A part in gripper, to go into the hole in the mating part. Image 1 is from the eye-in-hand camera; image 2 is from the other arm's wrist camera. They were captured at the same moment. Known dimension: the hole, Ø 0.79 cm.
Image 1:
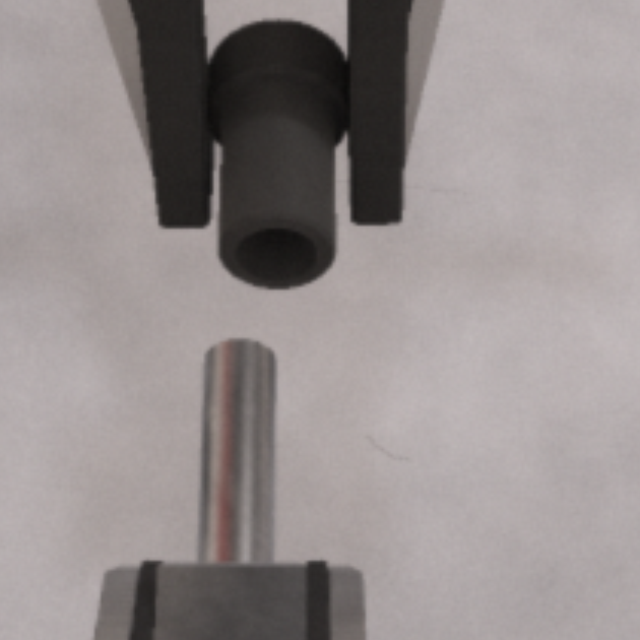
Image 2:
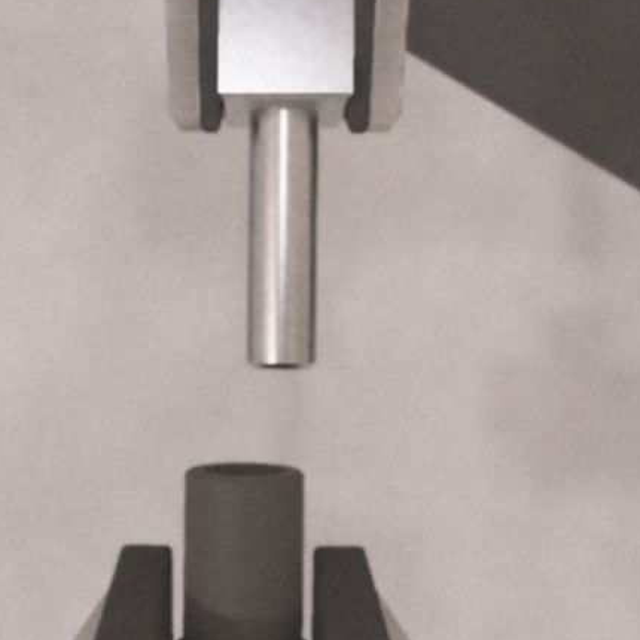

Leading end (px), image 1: [240, 355]
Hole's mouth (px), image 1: [276, 255]
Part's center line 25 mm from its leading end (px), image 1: [235, 590]
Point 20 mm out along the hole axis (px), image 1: [275, 431]
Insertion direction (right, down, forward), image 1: [0.00, -0.89, 0.46]
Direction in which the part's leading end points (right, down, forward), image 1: [0.00, -0.89, 0.46]
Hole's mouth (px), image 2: [244, 469]
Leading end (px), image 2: [281, 368]
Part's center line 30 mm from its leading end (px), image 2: [284, 67]
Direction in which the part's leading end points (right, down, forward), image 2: [-0.01, 1.00, -0.03]
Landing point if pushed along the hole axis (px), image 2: [280, 465]
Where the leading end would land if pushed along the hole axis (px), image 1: [242, 275]
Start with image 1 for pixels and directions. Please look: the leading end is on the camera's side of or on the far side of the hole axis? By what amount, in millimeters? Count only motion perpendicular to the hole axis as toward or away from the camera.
Far side, 3.2 mm
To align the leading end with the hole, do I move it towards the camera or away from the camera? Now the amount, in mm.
Towards, 3.2 mm
